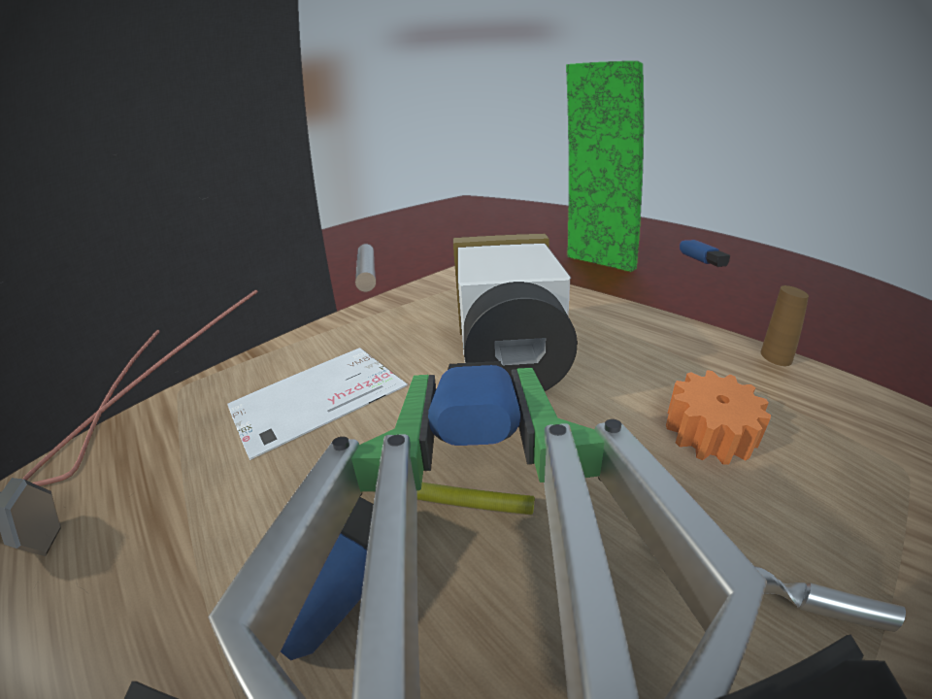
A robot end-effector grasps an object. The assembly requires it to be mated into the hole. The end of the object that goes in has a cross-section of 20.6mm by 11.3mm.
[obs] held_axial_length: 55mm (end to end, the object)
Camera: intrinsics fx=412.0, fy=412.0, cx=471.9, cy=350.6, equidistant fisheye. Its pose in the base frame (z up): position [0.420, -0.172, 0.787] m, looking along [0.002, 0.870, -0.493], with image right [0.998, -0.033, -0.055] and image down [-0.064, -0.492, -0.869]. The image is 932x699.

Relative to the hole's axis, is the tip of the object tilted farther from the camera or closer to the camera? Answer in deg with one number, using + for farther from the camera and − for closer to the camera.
19
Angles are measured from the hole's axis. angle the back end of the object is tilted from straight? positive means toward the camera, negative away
+19°
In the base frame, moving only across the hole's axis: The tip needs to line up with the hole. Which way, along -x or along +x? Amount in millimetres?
+x, 18.9 mm
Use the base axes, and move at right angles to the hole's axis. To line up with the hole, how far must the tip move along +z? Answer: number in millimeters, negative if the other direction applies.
6.4
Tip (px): (475, 375)
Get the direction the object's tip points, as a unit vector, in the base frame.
[0.03, 0.95, -0.32]
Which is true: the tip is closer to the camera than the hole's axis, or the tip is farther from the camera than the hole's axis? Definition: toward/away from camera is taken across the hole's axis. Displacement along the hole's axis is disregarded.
Farther
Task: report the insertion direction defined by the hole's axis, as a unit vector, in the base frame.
[0.00, 1.00, 0.00]
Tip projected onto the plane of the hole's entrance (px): (475, 368)
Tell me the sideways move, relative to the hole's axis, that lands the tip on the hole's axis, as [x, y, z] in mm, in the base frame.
[18.9, 0.0, 6.4]
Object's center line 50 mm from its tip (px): (474, 418)
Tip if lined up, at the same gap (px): (522, 359)
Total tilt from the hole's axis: 19°
